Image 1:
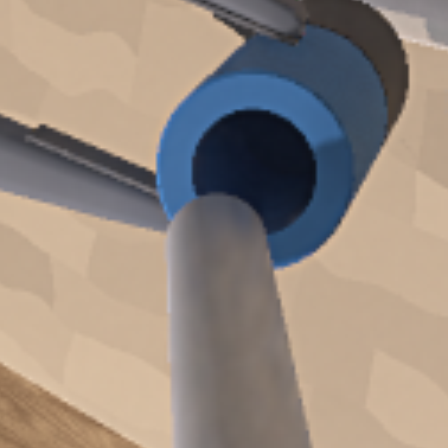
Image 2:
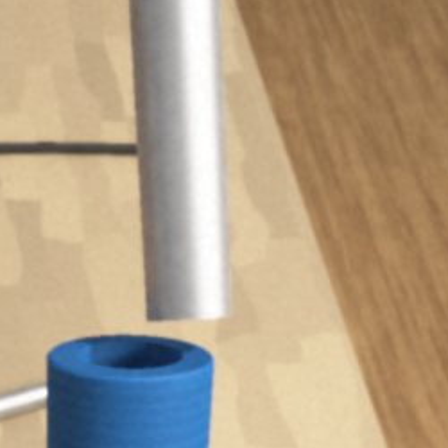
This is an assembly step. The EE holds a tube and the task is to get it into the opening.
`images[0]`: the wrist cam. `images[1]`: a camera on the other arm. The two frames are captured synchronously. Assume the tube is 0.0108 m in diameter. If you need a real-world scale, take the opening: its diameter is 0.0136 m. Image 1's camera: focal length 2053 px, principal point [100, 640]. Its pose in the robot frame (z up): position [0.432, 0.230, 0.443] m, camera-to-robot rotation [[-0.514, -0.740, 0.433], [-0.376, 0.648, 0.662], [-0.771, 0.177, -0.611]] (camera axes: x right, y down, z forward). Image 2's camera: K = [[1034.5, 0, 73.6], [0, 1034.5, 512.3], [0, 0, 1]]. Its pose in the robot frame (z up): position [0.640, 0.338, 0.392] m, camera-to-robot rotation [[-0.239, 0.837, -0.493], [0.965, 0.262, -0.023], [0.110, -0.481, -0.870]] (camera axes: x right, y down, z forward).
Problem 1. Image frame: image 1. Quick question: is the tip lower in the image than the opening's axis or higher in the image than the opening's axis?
Lower

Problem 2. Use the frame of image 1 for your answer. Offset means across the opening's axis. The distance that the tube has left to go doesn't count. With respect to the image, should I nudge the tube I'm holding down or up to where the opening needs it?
up

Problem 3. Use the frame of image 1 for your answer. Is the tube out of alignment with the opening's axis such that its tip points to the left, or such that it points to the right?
Left
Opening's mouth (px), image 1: [253, 173]
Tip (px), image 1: [216, 244]
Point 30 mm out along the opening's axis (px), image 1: [200, 242]
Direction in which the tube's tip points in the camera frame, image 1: [0.02, -0.42, 0.91]
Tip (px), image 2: [189, 318]
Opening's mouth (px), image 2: [130, 354]
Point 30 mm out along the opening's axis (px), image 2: [137, 103]
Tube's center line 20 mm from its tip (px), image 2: [181, 151]
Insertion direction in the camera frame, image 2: [-0.01, 0.92, 0.40]
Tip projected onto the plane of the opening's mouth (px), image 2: [187, 356]
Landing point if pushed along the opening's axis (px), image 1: [224, 233]
